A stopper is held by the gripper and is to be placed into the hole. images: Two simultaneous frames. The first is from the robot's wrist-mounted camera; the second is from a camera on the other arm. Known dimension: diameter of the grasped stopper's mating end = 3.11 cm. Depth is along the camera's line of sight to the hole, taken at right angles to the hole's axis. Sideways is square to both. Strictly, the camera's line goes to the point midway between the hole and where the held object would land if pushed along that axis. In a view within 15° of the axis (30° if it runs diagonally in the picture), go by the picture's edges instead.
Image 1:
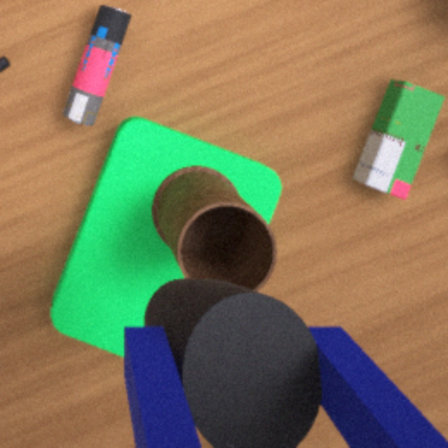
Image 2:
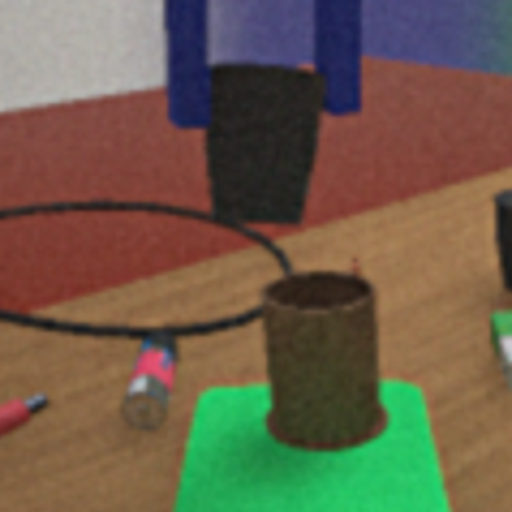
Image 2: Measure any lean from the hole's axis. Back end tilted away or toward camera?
away
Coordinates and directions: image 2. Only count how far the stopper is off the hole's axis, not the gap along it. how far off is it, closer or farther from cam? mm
closer, 16 mm
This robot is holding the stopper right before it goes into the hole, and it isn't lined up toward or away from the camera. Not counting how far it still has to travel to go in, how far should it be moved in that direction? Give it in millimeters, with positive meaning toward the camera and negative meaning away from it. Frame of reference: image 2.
-16 mm
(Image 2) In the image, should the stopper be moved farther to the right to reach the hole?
Yes
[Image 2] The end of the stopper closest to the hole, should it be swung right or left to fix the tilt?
It should be swung right.
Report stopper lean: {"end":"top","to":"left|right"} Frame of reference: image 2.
{"end":"top","to":"right"}
